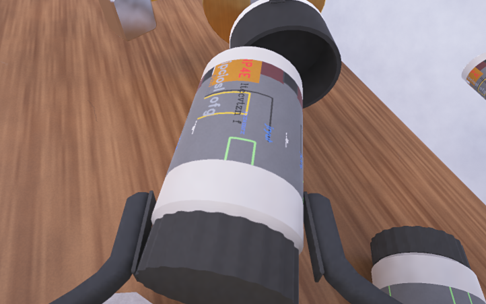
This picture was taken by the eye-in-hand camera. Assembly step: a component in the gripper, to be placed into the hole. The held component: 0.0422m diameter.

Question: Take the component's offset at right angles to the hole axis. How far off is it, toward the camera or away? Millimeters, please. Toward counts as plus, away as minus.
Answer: +6 mm

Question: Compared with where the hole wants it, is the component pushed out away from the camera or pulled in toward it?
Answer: Pulled in

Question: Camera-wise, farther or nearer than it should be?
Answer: Nearer

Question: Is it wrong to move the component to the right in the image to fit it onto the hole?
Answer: No

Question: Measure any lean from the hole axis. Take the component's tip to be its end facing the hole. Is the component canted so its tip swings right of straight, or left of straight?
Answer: Right

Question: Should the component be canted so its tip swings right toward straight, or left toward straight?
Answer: Left
